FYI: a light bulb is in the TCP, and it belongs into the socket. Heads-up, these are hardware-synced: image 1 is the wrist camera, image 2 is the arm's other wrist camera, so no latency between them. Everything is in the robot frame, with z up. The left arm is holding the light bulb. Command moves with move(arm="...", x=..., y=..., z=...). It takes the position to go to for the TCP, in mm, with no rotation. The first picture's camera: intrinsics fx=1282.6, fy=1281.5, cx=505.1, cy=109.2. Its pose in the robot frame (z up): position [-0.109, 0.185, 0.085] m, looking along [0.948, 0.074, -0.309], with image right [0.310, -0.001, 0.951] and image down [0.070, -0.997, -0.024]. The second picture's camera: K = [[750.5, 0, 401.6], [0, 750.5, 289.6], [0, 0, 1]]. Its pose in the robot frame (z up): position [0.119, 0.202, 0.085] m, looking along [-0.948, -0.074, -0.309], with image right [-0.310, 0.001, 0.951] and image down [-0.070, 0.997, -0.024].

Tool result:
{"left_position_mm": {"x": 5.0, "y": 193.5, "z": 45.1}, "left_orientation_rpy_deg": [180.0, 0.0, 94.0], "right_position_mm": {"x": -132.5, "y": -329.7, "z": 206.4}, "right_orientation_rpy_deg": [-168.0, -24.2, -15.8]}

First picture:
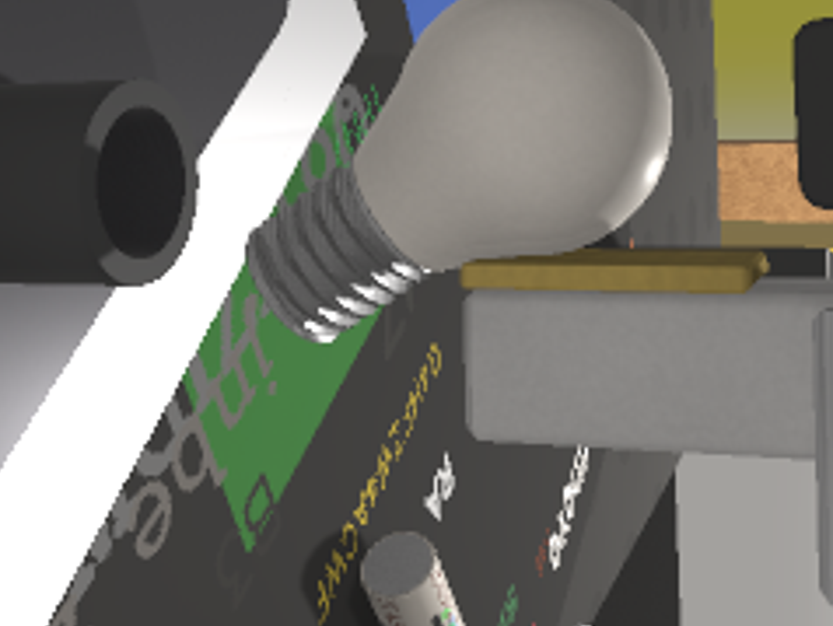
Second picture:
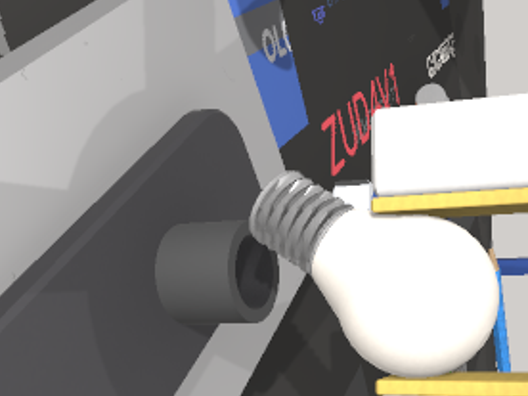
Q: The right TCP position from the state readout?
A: {"x": -132.5, "y": -329.7, "z": 206.4}
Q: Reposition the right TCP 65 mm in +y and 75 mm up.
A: move(arm="right", x=-132.5, y=-264.7, z=281.4)
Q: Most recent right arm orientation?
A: [-168.0, -24.2, -15.8]
